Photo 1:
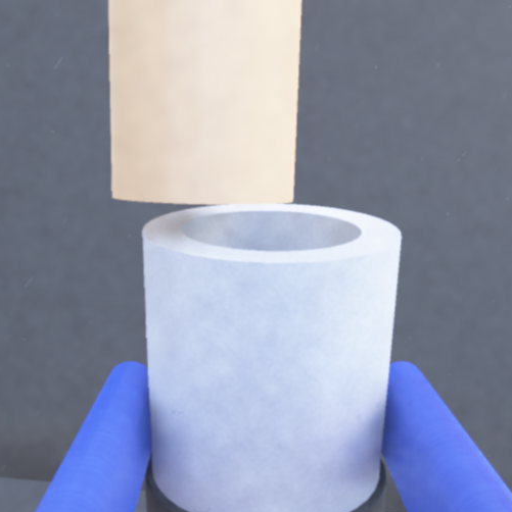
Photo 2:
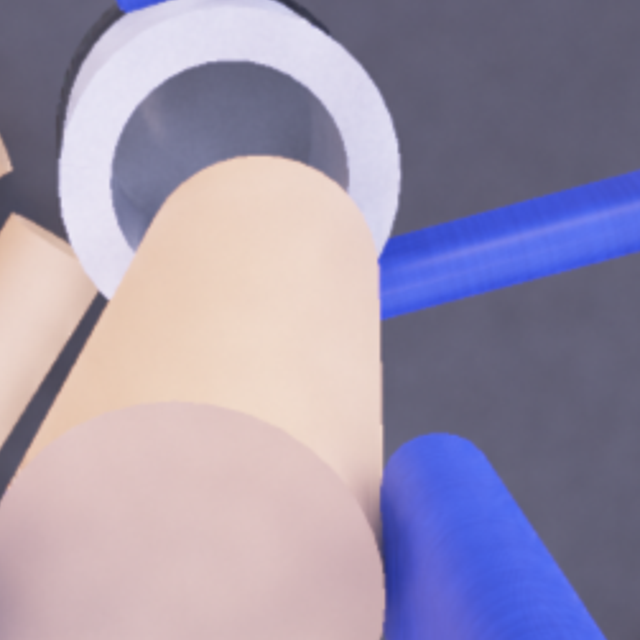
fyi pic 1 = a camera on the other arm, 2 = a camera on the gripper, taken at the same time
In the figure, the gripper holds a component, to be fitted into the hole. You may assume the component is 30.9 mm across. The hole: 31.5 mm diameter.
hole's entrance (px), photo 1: x=271, y=228
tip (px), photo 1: x=203, y=198
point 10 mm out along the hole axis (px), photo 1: x=272, y=170
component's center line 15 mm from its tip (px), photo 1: x=204, y=107
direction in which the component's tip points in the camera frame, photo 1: [-0.02, 0.96, 0.26]
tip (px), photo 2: x=259, y=274
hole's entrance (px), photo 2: x=229, y=181
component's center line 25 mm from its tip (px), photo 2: x=247, y=321
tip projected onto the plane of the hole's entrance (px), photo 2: x=256, y=266
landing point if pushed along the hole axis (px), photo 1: x=203, y=228

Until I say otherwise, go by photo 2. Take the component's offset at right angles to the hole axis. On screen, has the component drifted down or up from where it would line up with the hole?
Down

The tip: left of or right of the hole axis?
right

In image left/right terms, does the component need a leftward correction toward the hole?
Yes

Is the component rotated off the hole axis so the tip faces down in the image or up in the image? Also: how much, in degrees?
1.4° up

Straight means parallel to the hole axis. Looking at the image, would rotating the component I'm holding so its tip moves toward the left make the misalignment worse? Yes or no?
No

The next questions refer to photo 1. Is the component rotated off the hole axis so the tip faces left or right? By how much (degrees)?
0.9° left
